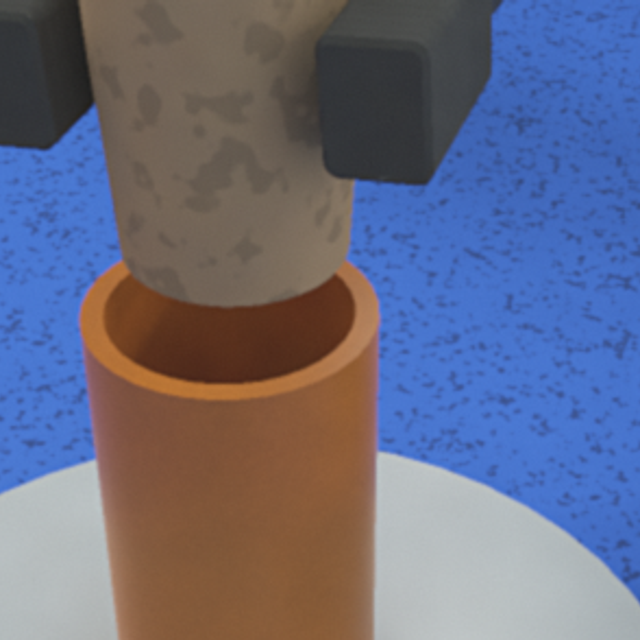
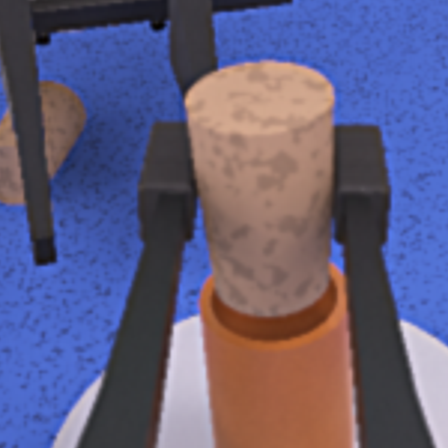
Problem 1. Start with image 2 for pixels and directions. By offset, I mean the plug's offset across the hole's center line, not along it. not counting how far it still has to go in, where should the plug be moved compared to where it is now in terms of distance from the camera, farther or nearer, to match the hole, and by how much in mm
farther, 1.8 mm
